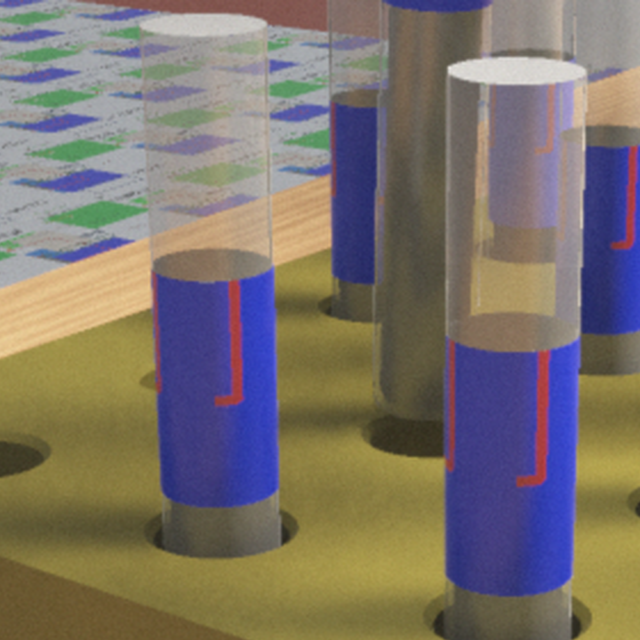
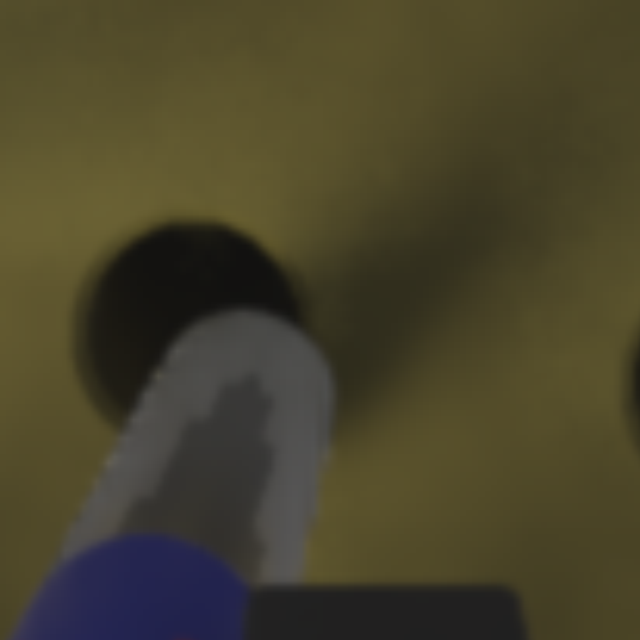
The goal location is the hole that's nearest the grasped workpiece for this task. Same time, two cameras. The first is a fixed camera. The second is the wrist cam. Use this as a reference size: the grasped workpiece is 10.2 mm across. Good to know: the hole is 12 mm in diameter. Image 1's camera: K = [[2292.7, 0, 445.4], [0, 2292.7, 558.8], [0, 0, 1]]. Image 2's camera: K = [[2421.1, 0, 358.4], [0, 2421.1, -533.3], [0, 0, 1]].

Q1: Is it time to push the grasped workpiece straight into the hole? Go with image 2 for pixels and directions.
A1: Not yet. Tilt the grasped workpiece's tail end 3 degrees to the right, pivoting on its tip. Move the grasped workpiece 3.0 mm to the left and 3.4 mm toward the top of the picture. Then guide it straight in.
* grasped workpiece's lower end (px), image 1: (422,403)
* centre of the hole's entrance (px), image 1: (430,433)
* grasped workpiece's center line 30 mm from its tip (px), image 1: (433,104)
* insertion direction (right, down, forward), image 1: [-0.01, 0.92, 0.39]
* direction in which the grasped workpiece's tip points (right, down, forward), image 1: [-0.04, 0.90, 0.43]
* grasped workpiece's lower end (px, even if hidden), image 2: (244,403)
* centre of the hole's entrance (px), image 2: (192,332)
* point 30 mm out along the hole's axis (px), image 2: (143,508)
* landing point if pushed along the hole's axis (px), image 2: (246,395)
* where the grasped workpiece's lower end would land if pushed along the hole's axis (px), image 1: (422,418)
